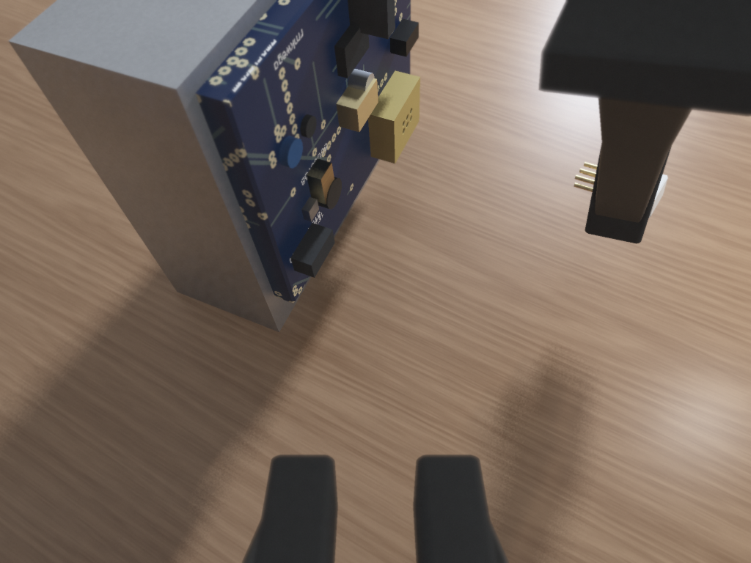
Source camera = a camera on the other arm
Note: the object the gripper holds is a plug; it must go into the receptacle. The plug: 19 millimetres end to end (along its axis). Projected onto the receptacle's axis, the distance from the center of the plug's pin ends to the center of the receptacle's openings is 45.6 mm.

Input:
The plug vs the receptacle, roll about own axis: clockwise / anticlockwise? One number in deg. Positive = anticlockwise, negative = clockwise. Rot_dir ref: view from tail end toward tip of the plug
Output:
-2

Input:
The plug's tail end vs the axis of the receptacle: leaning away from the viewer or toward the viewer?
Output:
Toward
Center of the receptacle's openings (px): (407, 121)
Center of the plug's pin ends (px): (579, 174)
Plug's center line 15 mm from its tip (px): (641, 192)
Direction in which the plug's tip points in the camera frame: [-0.80, -0.37, 0.48]
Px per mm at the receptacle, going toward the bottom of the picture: 4.0
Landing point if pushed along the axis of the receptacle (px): (408, 127)
